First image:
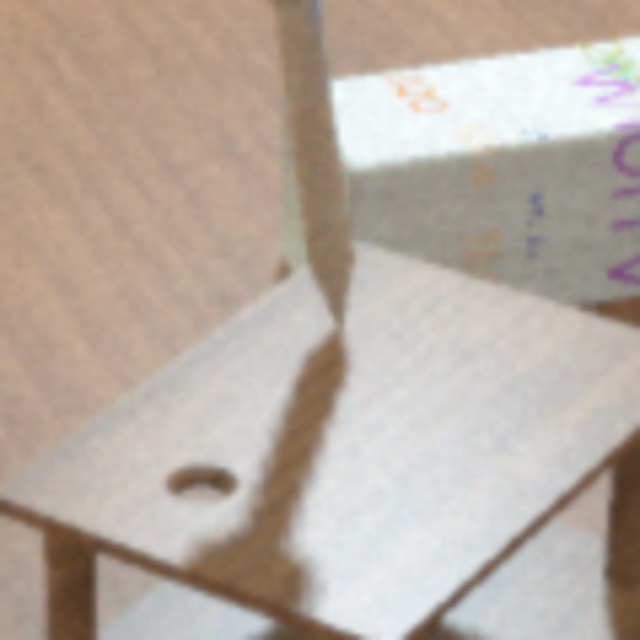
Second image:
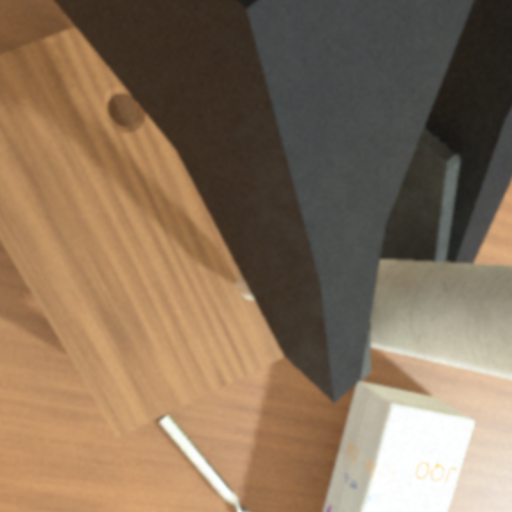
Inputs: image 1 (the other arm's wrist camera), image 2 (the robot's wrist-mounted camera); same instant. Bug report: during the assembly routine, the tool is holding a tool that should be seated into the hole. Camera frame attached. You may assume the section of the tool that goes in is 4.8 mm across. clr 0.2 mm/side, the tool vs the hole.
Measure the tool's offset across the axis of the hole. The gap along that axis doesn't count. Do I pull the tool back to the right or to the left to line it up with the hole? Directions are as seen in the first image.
left
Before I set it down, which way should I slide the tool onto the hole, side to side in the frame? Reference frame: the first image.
Left
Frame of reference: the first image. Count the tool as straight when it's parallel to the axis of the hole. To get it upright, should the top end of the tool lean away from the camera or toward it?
toward
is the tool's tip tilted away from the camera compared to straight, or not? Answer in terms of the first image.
no
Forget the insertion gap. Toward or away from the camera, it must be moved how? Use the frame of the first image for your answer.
Toward the camera
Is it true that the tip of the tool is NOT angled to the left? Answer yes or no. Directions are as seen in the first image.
yes
